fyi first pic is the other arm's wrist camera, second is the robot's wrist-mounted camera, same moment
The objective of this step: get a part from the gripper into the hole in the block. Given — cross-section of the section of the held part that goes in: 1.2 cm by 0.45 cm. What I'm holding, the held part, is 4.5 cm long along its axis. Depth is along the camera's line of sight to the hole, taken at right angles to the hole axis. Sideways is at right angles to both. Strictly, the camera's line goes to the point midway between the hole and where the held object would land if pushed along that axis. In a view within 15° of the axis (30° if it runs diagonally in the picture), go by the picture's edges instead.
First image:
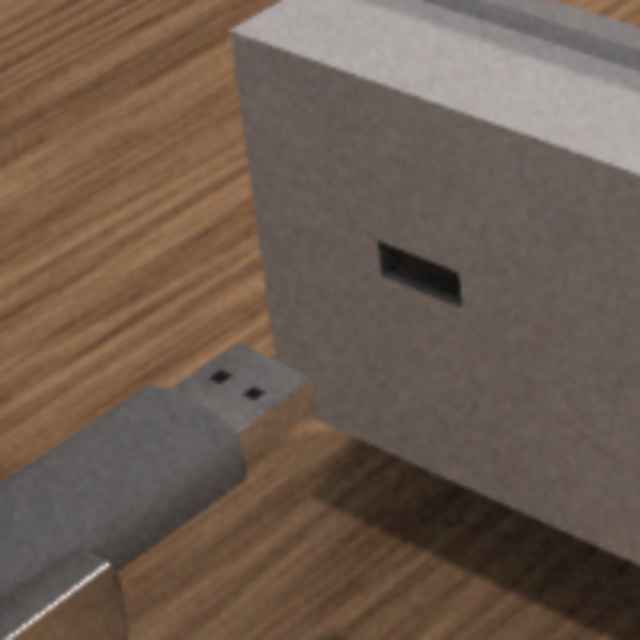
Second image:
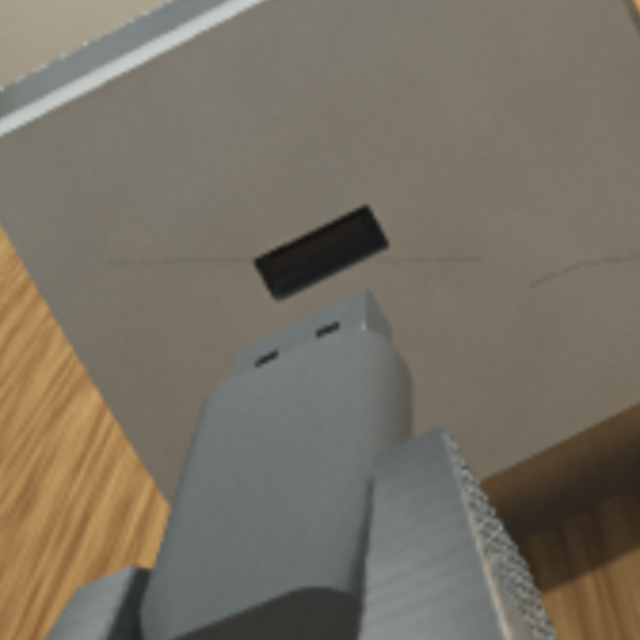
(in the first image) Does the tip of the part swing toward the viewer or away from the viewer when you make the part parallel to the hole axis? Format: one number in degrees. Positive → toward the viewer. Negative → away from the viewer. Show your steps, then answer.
If it were straight, the part would be seen about 57° from end-on
It's seen about 60° from end-on
Its back end leans 60 - 57 = 3° away from the viewer, so its tip points toward the viewer
=> -3
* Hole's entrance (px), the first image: (419, 274)
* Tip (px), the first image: (278, 375)
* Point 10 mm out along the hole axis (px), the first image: (360, 316)
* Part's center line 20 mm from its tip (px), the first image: (139, 471)
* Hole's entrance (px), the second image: (321, 254)
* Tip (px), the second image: (315, 340)
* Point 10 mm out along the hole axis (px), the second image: (318, 286)
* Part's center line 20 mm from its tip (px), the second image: (298, 451)
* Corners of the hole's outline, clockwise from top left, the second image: (251, 260), (367, 203), (391, 246), (276, 303)
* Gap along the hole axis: 23.3 mm
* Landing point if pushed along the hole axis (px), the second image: (322, 255)
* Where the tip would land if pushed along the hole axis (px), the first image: (420, 275)
